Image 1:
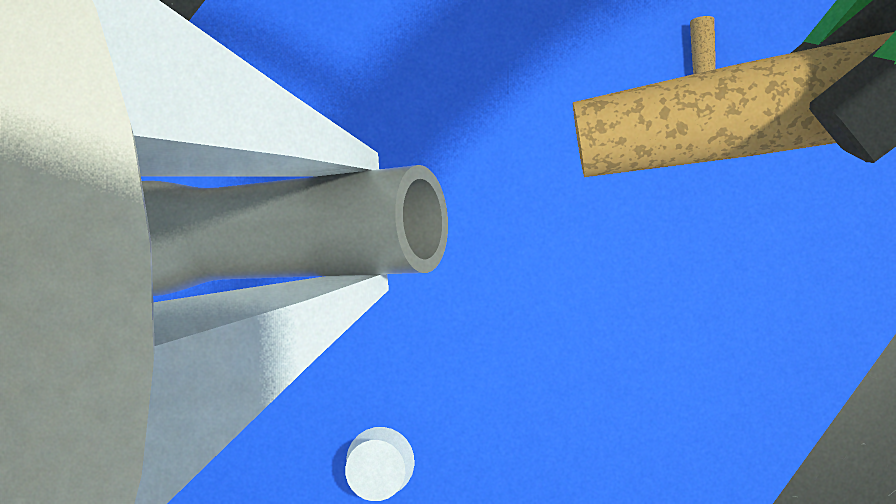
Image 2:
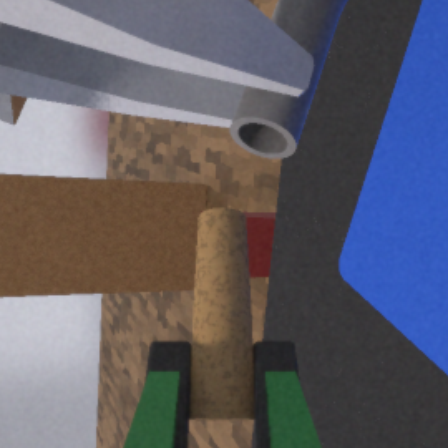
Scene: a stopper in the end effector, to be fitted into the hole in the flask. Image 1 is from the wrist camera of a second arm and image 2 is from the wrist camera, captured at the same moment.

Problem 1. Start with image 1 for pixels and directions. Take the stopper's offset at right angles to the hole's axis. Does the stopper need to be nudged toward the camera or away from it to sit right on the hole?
Away from it
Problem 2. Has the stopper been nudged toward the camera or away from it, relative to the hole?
Toward it
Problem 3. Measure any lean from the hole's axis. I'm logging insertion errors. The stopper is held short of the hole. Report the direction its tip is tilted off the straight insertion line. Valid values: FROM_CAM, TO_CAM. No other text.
TO_CAM
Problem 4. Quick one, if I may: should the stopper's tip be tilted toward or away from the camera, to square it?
Away
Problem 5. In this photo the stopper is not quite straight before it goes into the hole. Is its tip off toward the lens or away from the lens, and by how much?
Toward the lens, 18°
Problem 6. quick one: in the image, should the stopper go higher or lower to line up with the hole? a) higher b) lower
b
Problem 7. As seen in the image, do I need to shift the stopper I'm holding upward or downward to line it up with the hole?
downward
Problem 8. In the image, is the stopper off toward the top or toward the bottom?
Top
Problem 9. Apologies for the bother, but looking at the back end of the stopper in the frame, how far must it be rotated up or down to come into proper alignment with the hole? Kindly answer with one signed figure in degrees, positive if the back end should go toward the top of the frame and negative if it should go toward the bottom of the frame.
-4°
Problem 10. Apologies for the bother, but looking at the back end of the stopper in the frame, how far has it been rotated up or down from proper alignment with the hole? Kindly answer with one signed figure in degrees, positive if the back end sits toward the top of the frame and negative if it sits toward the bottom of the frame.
+4°
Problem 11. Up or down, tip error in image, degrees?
Down 4°
